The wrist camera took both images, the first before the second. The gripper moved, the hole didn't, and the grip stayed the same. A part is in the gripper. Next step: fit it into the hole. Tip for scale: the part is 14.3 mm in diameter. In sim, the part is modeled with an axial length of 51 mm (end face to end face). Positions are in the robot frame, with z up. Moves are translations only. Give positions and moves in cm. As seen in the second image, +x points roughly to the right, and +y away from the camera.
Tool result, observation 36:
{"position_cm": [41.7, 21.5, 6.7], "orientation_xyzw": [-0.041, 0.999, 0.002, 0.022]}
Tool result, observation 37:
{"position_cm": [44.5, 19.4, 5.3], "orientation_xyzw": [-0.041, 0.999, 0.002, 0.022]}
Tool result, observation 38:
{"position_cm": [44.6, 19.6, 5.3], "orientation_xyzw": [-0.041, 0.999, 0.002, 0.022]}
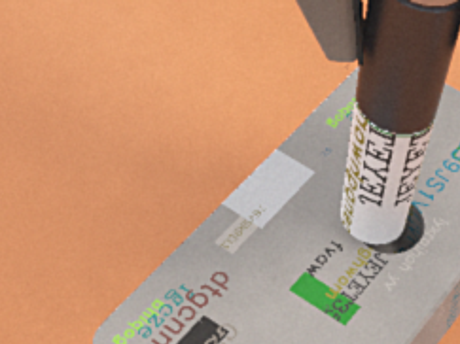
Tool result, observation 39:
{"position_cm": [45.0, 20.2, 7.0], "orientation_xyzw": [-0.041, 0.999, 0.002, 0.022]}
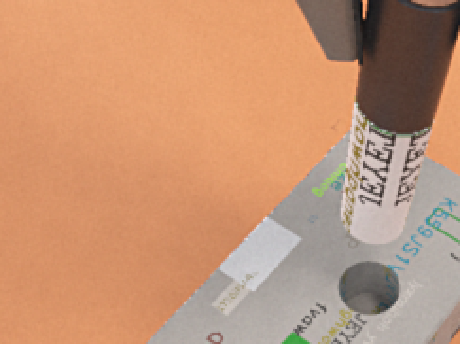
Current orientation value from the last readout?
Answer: [-0.041, 0.999, 0.002, 0.022]
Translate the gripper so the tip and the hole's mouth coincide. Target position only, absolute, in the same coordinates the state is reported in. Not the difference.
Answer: [45.0, 19.6, 5.2]
